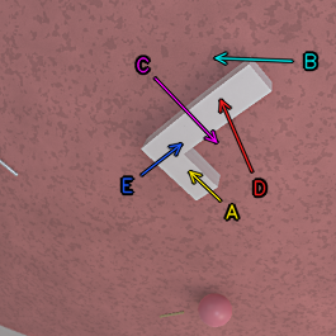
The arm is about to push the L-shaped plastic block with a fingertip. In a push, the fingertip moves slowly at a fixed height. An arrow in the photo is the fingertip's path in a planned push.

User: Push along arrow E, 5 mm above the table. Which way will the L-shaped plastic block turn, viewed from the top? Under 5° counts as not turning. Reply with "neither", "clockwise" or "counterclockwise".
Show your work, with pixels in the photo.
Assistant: The push goes from [141, 174] to [180, 144].
In the photo, it goes mostly right.
The center of mass is at [199, 132].
The push's line passes through the center of mass.
Pushing right, through the center of mass, slides it with almost no turn.
Answer: neither
